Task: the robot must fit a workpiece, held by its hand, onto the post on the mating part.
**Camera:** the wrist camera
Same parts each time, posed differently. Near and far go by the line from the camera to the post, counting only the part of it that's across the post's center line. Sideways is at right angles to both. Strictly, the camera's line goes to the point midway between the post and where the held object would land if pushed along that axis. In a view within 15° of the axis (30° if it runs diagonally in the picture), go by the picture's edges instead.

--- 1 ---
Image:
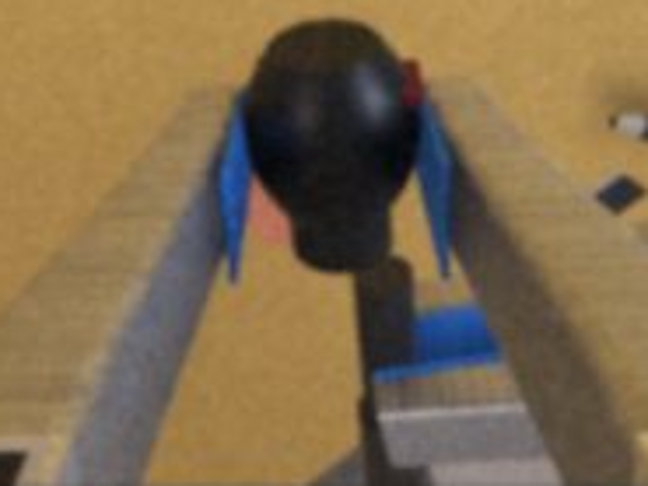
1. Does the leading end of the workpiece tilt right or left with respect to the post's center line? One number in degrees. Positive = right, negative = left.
0

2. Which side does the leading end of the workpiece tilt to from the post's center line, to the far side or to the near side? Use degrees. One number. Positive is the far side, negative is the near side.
-2

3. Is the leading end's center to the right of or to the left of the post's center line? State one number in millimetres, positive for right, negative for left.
-6.3

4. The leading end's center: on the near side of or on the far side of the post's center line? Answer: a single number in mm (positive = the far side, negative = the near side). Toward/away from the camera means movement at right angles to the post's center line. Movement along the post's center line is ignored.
-9.1

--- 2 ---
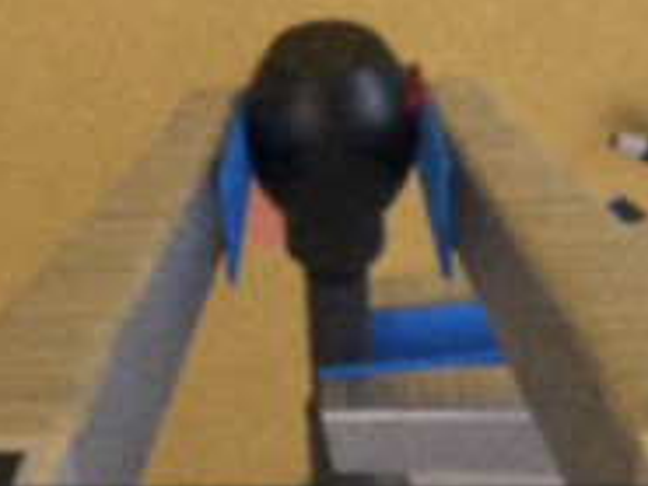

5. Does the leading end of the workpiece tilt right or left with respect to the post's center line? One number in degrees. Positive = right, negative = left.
0

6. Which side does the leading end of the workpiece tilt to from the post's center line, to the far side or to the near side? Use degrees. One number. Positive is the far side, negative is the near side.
0

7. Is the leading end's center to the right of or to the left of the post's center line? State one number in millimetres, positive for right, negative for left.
0.0

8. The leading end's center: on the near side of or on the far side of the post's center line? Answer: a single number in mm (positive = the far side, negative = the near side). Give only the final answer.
0.0

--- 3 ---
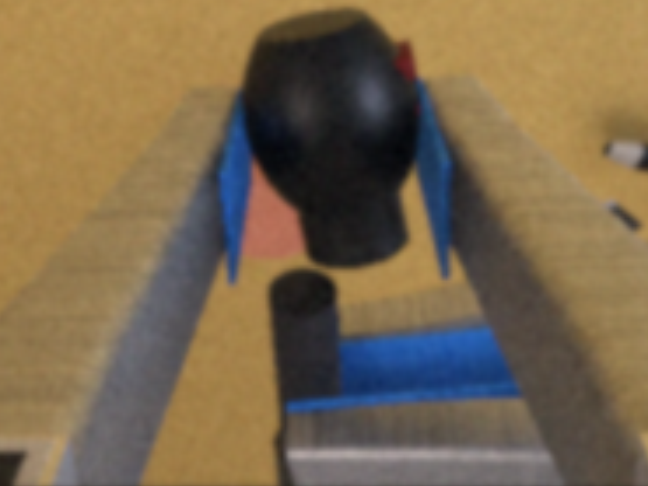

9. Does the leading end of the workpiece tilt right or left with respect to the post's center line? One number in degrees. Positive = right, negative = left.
9

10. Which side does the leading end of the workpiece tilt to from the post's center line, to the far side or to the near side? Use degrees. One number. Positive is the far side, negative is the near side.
-16

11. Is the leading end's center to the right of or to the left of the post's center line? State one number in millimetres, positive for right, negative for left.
9.0

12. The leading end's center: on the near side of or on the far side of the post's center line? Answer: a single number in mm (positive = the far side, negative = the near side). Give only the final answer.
6.1

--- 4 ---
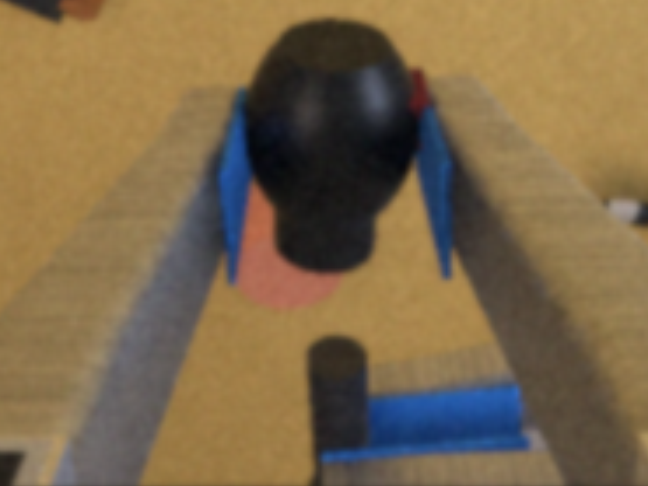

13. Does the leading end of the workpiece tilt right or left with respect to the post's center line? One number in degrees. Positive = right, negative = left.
-5

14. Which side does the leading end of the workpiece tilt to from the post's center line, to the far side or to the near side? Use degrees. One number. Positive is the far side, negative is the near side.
0

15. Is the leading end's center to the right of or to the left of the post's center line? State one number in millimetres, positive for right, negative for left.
-1.2

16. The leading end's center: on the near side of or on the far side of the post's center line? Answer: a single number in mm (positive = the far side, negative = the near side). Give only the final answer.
-3.2

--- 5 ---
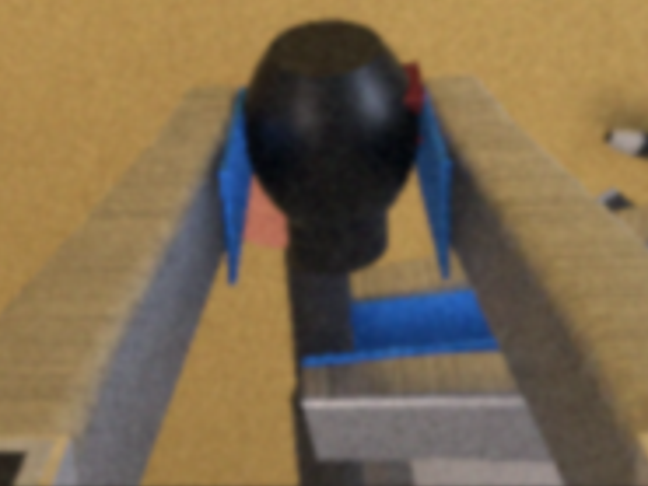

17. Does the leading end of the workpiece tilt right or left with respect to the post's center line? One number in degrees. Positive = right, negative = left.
1

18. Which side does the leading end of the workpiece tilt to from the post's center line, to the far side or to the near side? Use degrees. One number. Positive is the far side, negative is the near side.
0

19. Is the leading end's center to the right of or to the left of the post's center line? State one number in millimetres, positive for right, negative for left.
3.7

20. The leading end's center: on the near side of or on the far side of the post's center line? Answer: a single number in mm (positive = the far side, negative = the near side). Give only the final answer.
-2.3

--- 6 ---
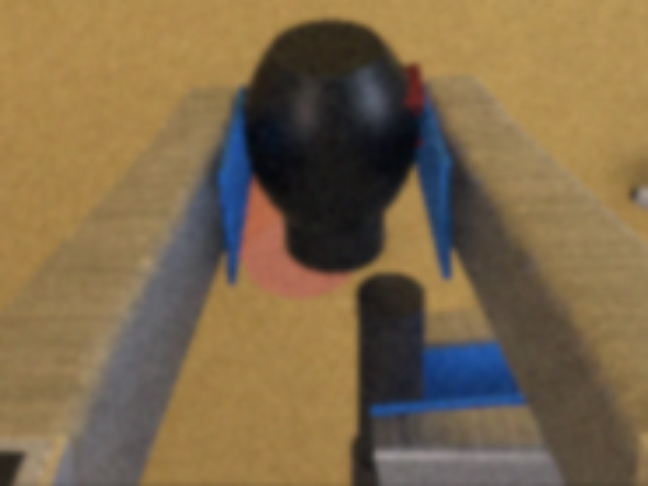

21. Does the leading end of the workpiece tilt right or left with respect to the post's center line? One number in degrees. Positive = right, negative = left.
1

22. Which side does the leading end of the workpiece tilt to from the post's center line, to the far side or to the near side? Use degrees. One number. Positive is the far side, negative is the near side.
3

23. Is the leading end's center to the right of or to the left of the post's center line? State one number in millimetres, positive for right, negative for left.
-8.9

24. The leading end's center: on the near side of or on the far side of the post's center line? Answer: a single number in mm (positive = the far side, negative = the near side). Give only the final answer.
6.5

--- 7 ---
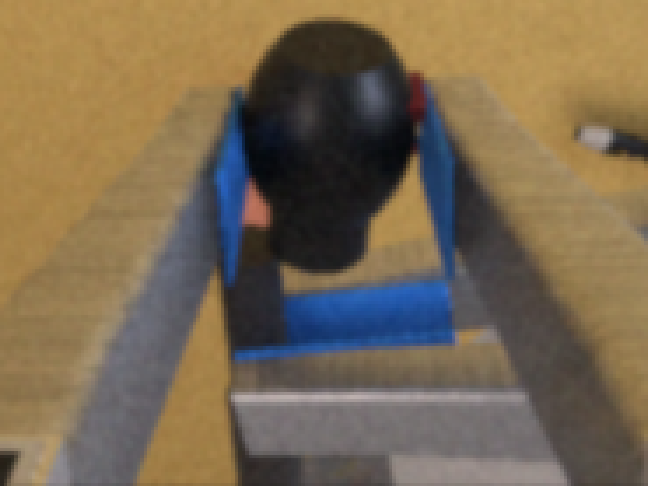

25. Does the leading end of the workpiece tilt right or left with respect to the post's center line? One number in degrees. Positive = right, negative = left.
-7

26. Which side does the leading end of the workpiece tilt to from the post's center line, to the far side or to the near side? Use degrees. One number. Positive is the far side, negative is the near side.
0

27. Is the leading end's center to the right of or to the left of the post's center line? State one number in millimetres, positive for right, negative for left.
11.5

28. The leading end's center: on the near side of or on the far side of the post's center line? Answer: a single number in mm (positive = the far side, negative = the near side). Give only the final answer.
-1.5

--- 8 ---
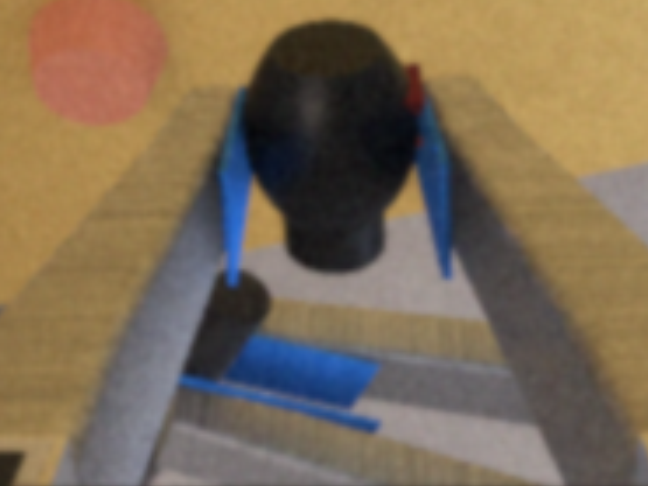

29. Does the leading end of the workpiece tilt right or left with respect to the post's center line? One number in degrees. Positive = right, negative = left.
29

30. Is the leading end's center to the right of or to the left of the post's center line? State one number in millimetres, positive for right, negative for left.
7.2

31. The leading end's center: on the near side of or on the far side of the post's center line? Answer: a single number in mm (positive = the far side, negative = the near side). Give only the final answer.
8.2
